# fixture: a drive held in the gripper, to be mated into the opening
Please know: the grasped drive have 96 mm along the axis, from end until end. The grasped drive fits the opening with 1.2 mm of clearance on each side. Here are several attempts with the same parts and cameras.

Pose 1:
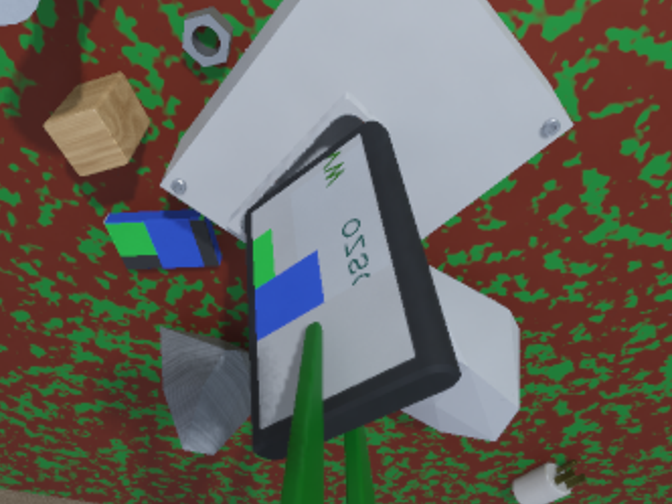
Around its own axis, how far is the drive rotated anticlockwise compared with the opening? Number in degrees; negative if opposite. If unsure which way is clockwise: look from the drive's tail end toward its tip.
-10
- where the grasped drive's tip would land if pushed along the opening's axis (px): (313, 174)

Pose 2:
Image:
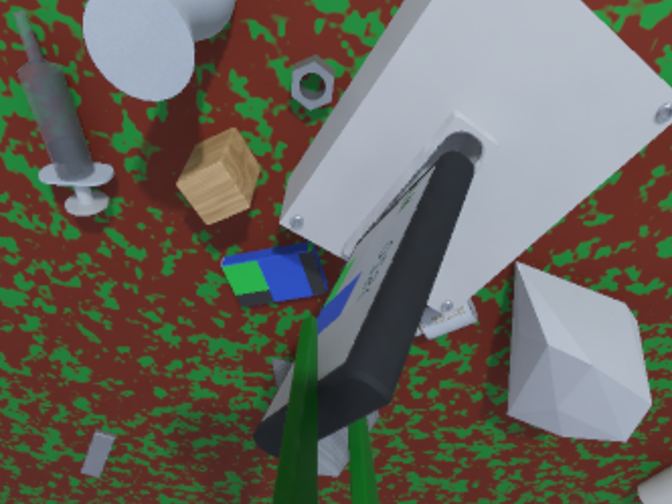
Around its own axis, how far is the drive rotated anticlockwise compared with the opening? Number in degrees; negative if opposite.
1
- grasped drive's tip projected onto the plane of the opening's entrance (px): (408, 198)

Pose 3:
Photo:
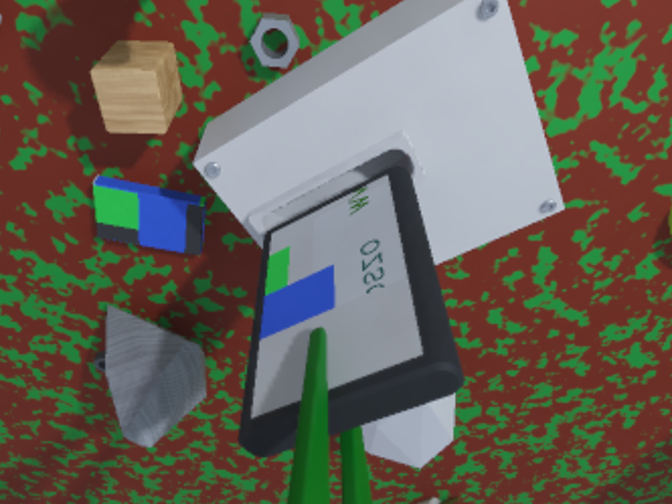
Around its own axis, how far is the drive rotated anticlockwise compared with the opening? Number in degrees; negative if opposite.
0
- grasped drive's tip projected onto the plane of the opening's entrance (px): (335, 200)

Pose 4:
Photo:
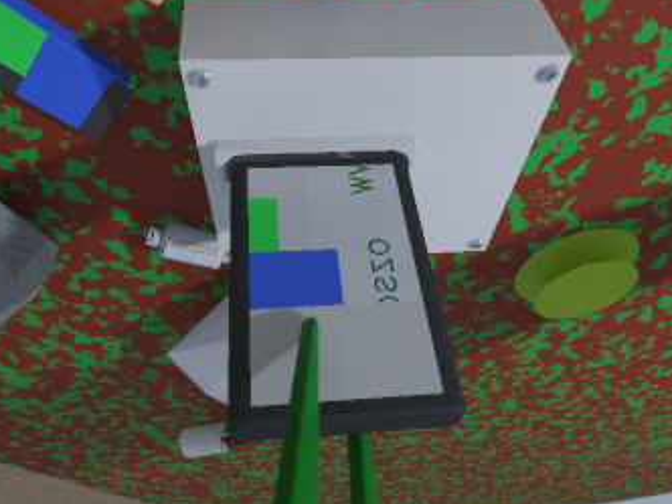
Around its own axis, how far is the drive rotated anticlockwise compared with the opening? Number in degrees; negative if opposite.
0
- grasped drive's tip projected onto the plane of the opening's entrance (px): (319, 170)

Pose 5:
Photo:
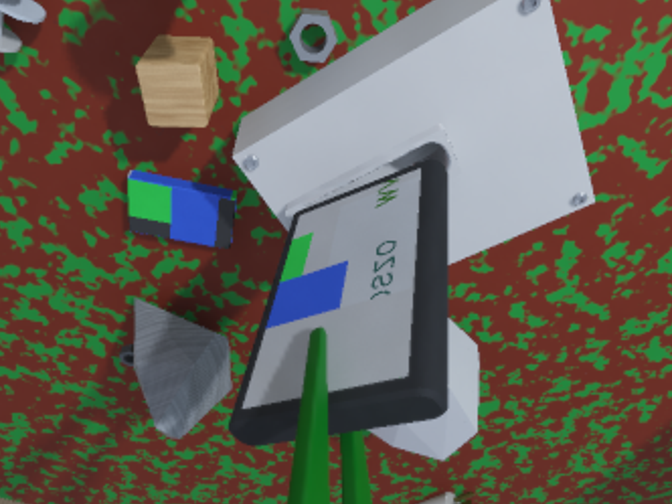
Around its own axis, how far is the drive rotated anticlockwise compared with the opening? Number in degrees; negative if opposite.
0
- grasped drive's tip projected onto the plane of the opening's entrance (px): (363, 179)

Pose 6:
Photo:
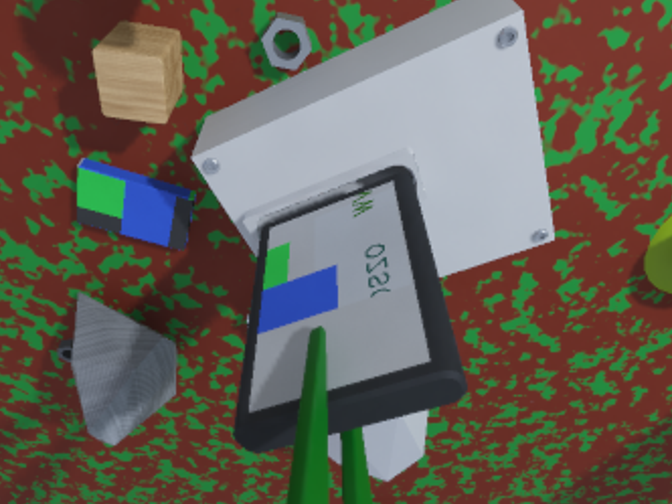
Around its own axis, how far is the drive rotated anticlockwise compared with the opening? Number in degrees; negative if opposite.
0
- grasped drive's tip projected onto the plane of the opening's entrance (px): (335, 207)

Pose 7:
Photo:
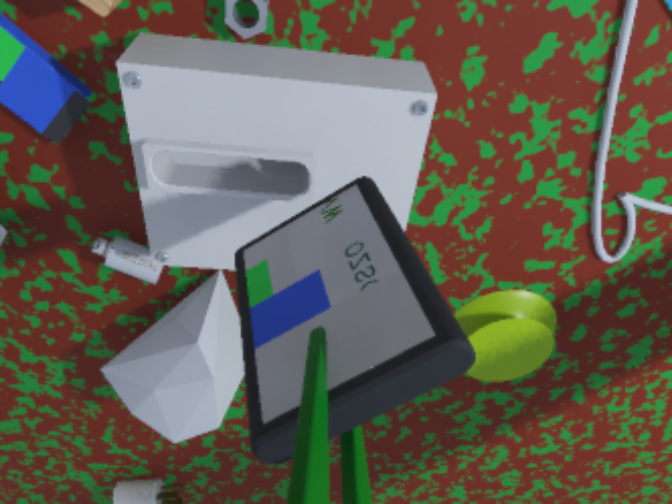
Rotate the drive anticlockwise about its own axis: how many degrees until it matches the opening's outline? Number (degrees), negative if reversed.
-33
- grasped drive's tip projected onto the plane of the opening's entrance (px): (306, 189)

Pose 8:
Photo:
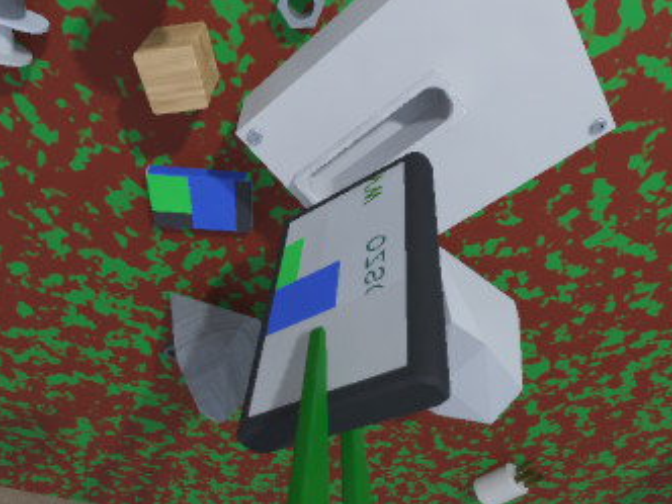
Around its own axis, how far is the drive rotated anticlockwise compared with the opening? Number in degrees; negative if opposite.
-3
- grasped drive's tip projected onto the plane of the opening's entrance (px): (351, 168)
